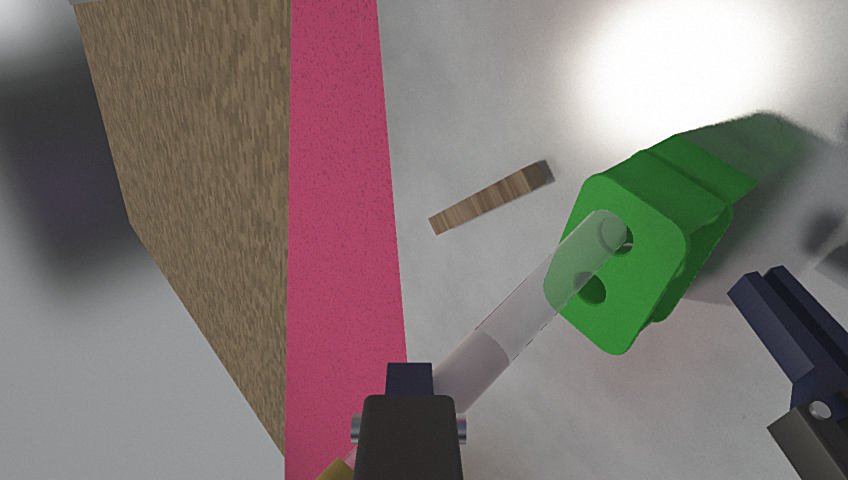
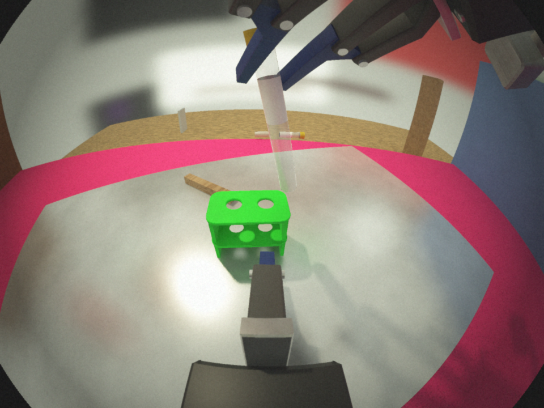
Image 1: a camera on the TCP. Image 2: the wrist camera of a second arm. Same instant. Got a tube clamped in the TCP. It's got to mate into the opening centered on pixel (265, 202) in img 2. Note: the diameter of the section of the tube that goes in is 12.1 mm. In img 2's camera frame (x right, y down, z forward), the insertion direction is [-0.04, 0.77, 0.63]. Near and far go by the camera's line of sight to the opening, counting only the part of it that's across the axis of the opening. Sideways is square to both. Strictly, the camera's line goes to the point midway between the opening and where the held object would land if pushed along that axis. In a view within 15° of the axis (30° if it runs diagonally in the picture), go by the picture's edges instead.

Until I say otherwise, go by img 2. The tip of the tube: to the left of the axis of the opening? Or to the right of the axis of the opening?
Right
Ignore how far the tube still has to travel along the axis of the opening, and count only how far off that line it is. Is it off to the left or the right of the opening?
right
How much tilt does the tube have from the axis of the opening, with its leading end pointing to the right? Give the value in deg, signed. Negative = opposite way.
+12
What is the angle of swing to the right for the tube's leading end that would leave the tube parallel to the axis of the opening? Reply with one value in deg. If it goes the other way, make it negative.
-12
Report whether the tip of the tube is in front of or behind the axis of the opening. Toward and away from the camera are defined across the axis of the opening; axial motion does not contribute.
In front
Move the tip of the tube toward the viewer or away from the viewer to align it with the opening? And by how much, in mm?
Away, 1 mm
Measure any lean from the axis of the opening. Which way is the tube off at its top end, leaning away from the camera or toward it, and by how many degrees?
Toward the camera, 8°
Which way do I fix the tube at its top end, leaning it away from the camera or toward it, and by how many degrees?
Away from the camera, 8°
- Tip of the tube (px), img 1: (609, 225)
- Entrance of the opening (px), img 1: (614, 237)
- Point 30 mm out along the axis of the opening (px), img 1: (554, 275)
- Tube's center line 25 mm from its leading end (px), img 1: (555, 280)
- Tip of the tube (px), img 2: (288, 187)
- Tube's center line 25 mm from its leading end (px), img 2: (284, 158)
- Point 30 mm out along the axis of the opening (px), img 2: (267, 169)
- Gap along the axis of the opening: 17 mm
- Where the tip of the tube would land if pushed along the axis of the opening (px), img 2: (286, 204)
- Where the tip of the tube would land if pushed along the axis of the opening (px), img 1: (642, 204)
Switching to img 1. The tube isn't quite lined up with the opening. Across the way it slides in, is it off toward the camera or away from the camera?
toward
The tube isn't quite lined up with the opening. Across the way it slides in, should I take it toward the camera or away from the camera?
away
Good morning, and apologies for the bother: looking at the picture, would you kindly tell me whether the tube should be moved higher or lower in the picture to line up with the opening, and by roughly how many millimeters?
Lower, by 4 mm
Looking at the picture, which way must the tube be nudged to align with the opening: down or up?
Down
